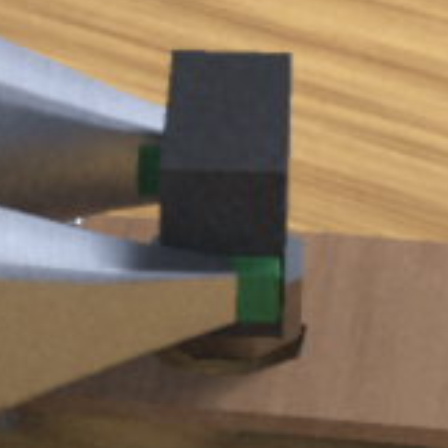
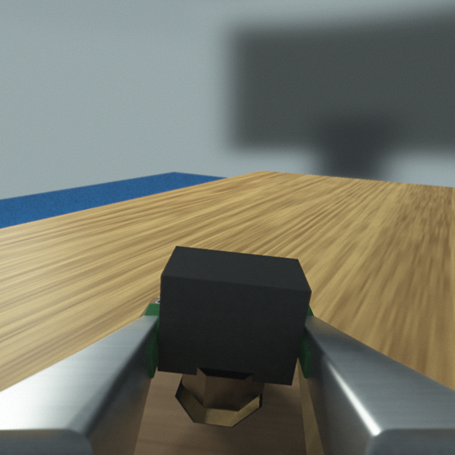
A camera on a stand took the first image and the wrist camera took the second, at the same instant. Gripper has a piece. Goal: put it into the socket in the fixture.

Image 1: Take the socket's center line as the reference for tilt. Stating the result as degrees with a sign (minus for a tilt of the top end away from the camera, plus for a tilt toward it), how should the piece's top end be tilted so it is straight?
-6°

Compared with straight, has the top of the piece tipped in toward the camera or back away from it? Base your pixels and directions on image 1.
It has tipped 6 degrees in toward the camera.

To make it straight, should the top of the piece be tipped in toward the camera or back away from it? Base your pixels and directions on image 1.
It should be tipped 6 degrees back away from the camera.

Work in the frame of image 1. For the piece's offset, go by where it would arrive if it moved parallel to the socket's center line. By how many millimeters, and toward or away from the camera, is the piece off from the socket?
0.8 mm toward the camera.
